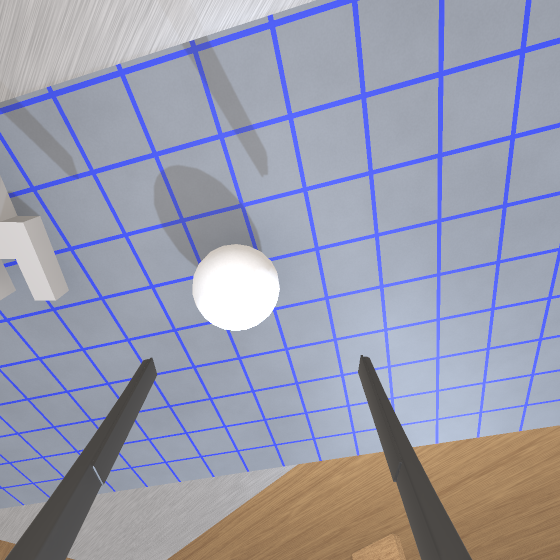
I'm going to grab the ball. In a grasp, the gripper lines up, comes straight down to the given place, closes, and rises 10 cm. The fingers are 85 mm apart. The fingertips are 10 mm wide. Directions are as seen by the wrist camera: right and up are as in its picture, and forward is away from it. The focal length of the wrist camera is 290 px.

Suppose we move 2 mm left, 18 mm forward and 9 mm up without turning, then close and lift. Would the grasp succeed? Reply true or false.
false

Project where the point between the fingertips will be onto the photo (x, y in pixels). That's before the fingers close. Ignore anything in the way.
(256, 335)
